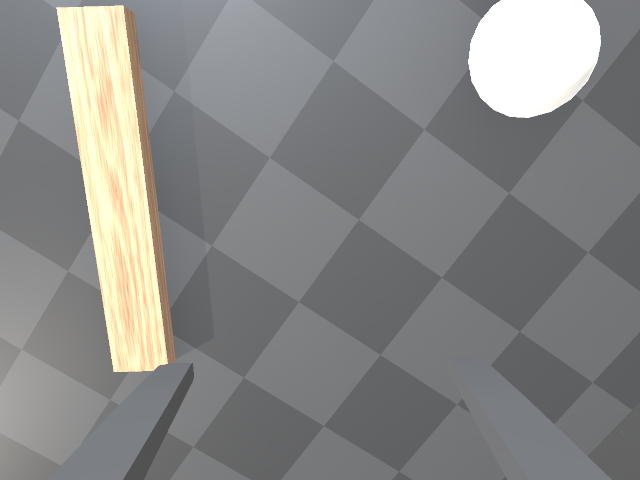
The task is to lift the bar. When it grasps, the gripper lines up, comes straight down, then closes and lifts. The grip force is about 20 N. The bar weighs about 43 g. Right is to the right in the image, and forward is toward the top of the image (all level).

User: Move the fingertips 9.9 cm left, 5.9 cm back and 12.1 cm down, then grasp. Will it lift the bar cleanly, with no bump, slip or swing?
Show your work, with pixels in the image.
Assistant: Open fingertips: [80, 351] and [191, 348]
Their height above the table: 1.6 cm
Way in: clear.
Between the pads: nothing. They close 0.3 cm short of it.
Answer: No.
